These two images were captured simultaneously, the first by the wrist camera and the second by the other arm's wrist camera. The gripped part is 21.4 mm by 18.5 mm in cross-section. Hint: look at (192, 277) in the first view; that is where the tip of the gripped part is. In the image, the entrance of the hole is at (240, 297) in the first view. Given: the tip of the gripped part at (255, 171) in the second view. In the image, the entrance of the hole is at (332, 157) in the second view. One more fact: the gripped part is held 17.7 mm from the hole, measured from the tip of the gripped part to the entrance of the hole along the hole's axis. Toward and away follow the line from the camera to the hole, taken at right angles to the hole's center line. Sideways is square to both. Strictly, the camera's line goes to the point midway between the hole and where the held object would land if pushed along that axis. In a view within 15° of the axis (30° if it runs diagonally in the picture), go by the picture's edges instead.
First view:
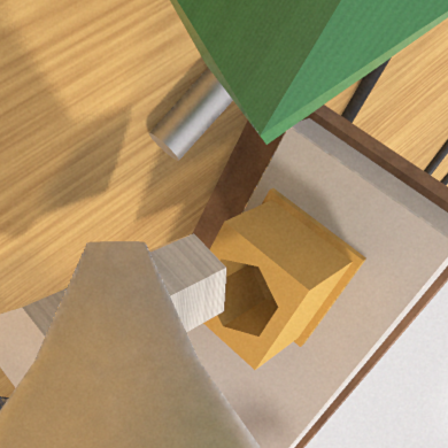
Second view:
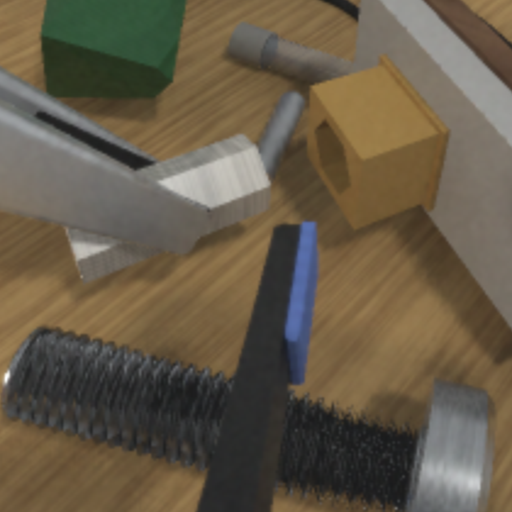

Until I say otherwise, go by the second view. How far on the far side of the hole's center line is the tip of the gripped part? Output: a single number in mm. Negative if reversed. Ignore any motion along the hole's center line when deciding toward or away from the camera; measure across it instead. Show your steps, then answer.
The second view: leading end at (255, 171), hole at (332, 157)
The first view: leading end at (192, 277), hole at (240, 297)
Let g be the gap along the axis, d the offset away from the second view's camera, and s the offset downward in the second view
s ≈ -3.0 mm
In the second view it looks 20.4 mm out along the axis: 0.94 g + 0.34 d = 20.4
In the first view it looks -9.6 mm across the axis (down is positive): -0.95 d - 0.3 s = -9.6
Solving: g = 17.7 mm, d = 11.1 mm
=> 11.1
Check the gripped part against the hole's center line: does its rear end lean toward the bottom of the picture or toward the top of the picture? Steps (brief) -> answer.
Leading end at (255, 171)
30 mm back along its center line: (144, 213)
If it were straight, that would be at (143, 208)
The difference has a component of 4.5 px toward the bottom of the picture
At about 4.03 px/mm, that's 4.5 / 4.03 = 1.1 mm
Its rear end leans asin(1.1 / 30) = 2° that way, so its leading end points toward the top of the picture
=> Down
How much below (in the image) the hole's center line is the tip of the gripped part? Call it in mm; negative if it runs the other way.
-3.0
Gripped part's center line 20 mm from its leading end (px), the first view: (131, 307)
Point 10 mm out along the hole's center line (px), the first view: (216, 311)
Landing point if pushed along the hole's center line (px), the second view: (315, 151)
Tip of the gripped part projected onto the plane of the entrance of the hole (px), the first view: (235, 254)
